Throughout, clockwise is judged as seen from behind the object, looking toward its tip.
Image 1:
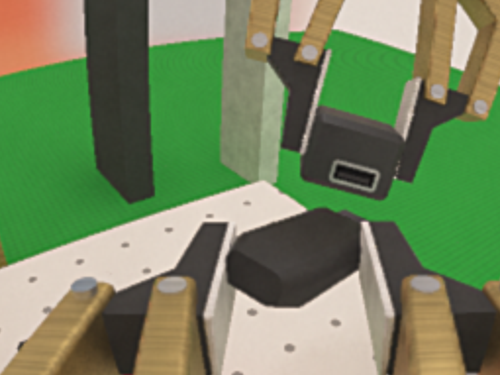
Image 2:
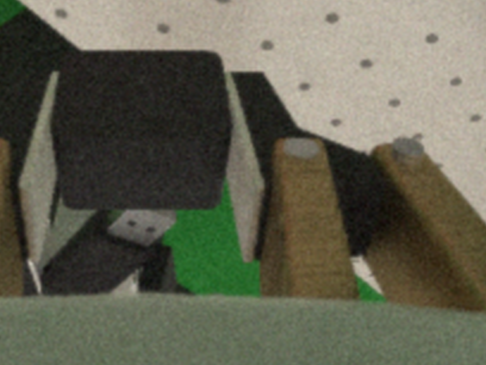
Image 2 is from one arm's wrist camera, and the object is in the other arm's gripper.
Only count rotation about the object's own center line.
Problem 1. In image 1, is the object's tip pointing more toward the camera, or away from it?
Away

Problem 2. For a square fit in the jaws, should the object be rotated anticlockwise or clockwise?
Anticlockwise

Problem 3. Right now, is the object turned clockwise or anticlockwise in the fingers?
Clockwise

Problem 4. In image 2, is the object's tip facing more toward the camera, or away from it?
Toward
